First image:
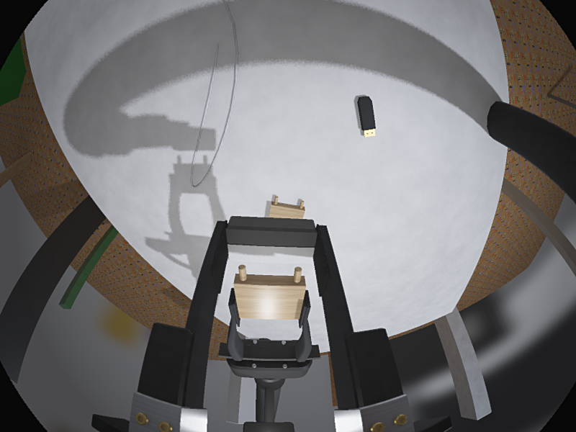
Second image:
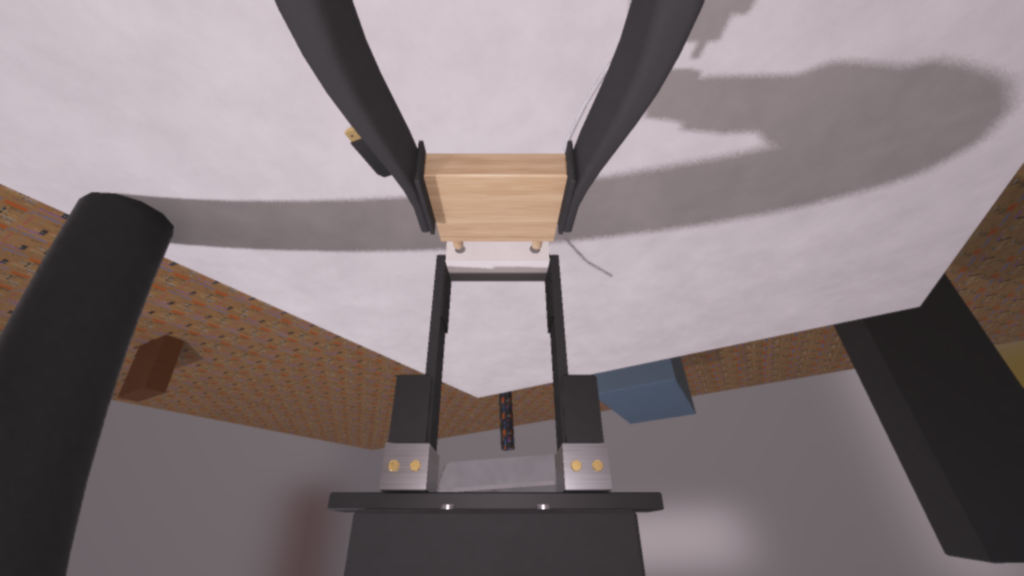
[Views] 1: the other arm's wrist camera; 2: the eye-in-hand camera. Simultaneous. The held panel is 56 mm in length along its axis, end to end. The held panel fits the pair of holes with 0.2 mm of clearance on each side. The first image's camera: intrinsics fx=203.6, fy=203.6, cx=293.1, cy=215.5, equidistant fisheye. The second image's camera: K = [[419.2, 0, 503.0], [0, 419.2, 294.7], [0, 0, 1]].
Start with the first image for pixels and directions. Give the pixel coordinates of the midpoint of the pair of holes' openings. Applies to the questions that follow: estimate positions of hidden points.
(270, 255)
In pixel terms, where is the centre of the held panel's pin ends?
(270, 267)
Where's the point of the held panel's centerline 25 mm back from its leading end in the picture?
(269, 292)
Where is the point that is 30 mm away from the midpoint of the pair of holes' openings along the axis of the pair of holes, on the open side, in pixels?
(270, 286)
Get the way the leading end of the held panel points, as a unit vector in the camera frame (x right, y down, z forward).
[0.09, -0.87, -0.49]
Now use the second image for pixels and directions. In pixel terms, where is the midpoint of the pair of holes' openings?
(497, 248)
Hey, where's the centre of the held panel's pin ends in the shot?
(497, 245)
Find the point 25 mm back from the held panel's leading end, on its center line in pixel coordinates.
(496, 215)
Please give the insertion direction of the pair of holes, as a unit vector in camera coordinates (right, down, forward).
[0.00, 0.39, 0.92]
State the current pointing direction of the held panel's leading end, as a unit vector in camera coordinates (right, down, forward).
[0.00, 0.39, 0.92]
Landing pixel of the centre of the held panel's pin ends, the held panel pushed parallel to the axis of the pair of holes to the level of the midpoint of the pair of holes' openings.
(497, 253)
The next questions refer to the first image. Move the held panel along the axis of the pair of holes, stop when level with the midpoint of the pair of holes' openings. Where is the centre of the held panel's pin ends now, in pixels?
(270, 258)
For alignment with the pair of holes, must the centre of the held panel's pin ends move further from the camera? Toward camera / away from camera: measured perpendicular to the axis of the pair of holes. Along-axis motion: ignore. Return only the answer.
Yes
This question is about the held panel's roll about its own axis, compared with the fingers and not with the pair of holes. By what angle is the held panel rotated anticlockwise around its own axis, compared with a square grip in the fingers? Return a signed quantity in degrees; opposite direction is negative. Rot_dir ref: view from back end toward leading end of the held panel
0
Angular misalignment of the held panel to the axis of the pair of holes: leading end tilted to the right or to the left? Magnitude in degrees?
0 degrees
